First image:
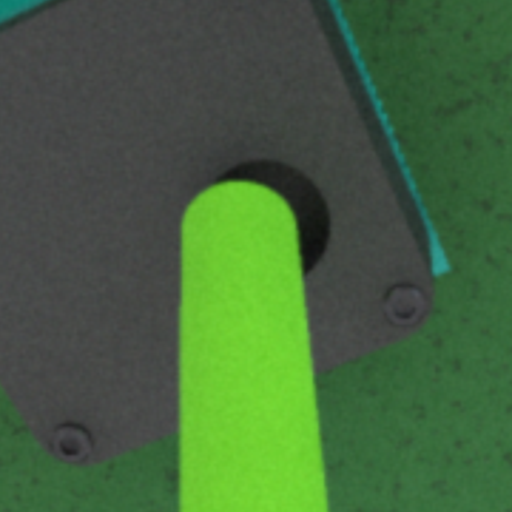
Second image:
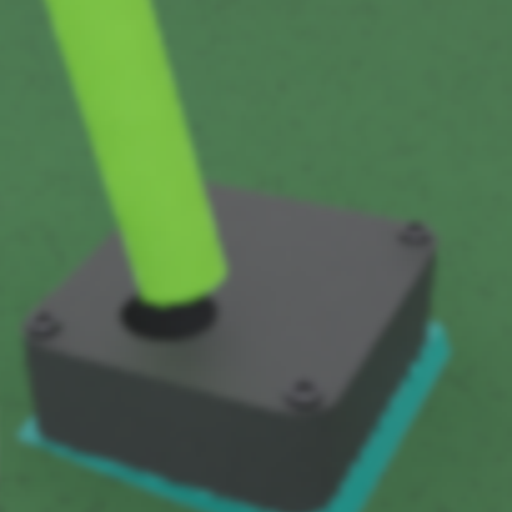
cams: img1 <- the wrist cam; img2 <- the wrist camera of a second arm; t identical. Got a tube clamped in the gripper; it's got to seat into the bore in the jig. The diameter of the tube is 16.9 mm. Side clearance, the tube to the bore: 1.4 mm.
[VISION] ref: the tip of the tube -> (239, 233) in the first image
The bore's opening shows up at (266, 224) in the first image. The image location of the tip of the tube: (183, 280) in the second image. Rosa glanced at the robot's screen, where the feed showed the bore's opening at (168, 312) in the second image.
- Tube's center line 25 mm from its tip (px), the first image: (244, 331)
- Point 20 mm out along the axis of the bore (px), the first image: (254, 269)
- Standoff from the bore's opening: 6 mm
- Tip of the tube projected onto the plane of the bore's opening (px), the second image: (184, 307)
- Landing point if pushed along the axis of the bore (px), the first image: (243, 219)
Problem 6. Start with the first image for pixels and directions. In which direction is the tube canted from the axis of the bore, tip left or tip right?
Left
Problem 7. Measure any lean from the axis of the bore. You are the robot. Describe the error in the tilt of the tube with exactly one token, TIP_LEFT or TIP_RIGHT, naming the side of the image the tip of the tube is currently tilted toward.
TIP_LEFT
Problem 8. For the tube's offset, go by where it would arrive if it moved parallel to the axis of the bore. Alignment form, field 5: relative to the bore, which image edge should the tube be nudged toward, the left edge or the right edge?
Right edge
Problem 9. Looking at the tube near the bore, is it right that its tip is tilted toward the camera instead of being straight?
Yes
